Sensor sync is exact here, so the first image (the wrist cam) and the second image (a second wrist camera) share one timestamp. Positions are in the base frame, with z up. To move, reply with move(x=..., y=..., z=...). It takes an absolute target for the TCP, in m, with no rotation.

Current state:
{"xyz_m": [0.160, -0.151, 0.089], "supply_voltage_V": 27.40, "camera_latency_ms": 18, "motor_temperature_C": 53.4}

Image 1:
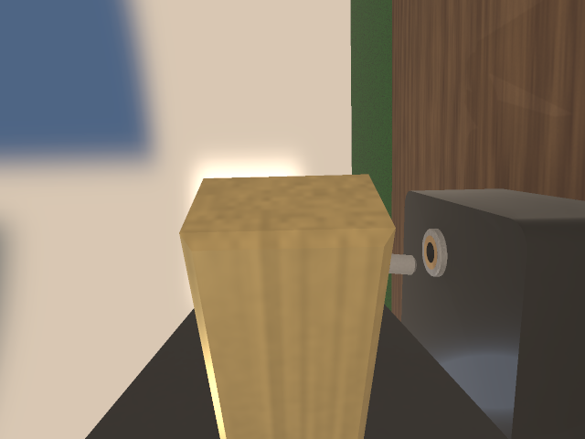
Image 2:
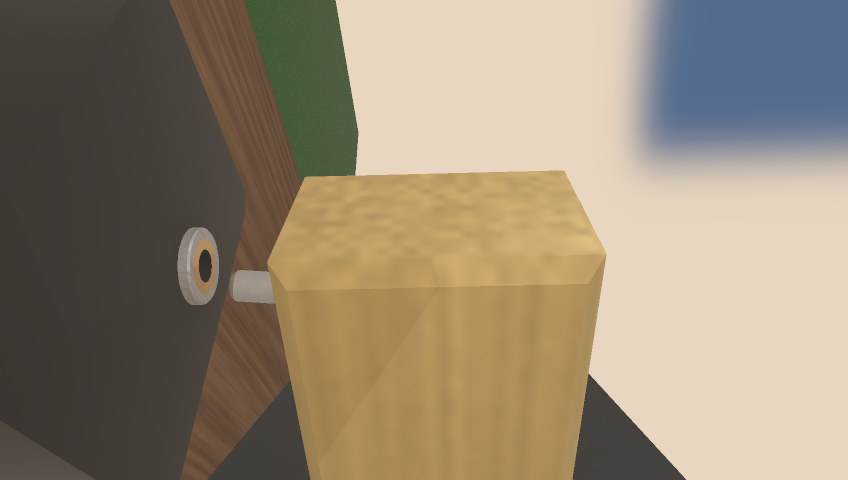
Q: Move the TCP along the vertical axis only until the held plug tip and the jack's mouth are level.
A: move(x=0.160, y=-0.151, z=0.081)
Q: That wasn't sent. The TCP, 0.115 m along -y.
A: move(x=0.160, y=-0.266, z=0.089)
